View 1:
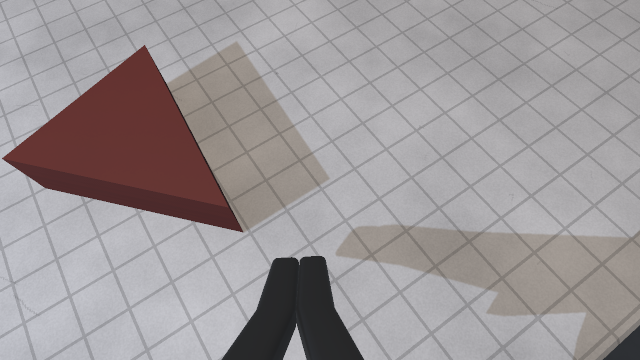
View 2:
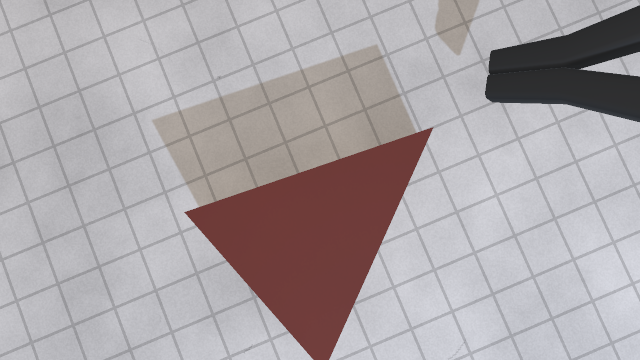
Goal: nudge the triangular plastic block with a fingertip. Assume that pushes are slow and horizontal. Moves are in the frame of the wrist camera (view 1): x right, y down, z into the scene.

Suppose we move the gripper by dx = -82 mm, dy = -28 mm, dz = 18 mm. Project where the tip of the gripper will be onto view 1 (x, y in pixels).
[92, 186]

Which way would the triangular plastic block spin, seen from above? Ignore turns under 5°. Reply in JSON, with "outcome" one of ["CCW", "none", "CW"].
{"outcome": "none"}
